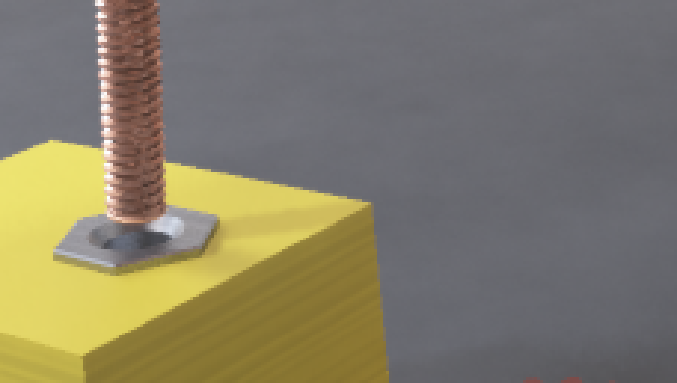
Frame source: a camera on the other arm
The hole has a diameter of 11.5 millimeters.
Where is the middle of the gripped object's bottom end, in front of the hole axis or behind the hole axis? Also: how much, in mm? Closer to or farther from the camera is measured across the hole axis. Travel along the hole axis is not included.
0.1 mm in front

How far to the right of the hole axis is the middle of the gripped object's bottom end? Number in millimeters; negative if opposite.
0.3
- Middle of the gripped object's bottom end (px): (136,213)
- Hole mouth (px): (136,231)
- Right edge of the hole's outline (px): (172,227)
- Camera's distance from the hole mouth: 33.6 cm
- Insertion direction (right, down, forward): [0.10, 0.98, 0.15]
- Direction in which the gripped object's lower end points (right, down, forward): [0.03, 0.98, 0.19]
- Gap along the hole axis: 3.1 mm
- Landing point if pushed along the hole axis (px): (138,231)
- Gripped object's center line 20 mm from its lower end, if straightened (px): (122,90)
